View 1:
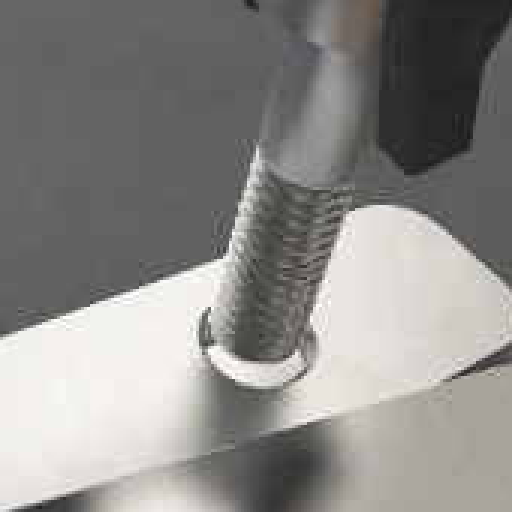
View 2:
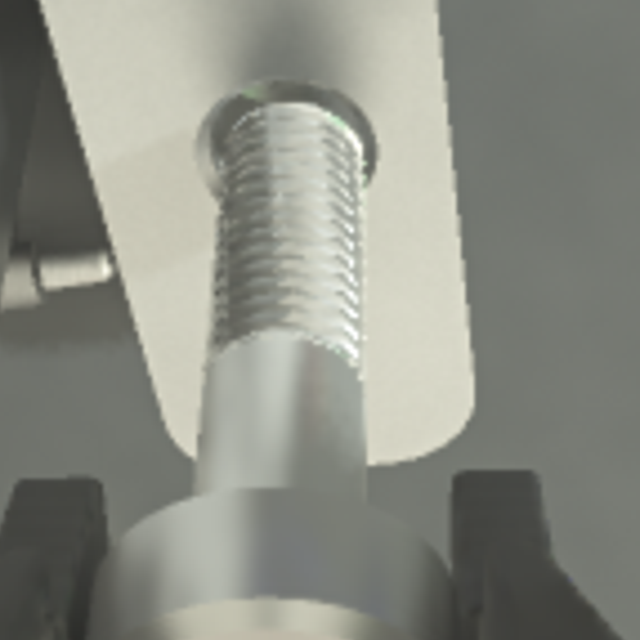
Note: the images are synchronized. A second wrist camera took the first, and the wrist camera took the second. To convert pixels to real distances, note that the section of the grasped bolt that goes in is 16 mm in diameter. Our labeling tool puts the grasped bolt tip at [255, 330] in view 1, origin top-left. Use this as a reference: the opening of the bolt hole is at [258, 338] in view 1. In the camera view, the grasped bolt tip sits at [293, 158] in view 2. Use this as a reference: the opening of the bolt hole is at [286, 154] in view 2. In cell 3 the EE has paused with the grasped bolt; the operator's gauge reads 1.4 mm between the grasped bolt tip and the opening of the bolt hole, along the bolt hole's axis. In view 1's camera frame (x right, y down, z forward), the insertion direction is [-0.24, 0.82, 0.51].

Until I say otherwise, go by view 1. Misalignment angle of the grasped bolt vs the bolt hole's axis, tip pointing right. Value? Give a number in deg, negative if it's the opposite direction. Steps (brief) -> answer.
Tip at [255, 330]
50 mm back along its center line: [333, 81]
If it were straight, that would be at [329, 75]
The difference has a component of 5.8 px right
At about 7.27 px/mm, that's 5.8 / 7.27 = 0.8 mm
Its tail end leans asin(0.8 / 50) = 1° that way, so its tip points left
So: -1
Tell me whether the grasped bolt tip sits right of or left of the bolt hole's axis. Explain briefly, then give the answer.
Tip at [255, 330], bolt hole at [258, 338]
Gap along the axis ≈ 1.4 mm
Pushed straight in, it lands at [253, 335]
Its miss has a component of 5.5 px left
Scale that way ≈ 6.09 px/mm
Offset = 5.5 / 6.09 = 0.9 mm
So: left
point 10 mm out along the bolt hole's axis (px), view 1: [271, 294]
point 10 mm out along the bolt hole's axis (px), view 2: [286, 210]
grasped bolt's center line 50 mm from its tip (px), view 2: [280, 491]
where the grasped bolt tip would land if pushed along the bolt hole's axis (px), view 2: [293, 150]
